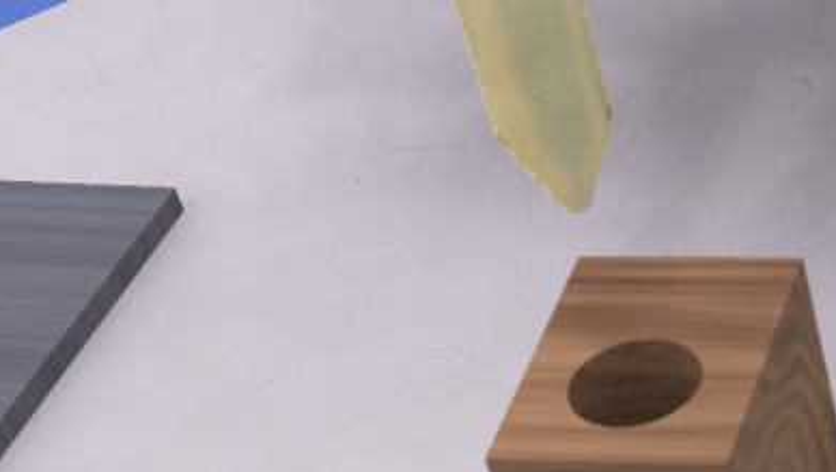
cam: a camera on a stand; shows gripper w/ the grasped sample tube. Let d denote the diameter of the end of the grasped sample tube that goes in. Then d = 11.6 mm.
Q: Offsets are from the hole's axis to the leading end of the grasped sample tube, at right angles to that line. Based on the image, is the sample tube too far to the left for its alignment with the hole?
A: Yes
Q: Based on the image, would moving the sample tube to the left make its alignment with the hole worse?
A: Yes
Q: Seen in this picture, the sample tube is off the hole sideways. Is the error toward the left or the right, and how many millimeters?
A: Toward the left, 0.6 mm
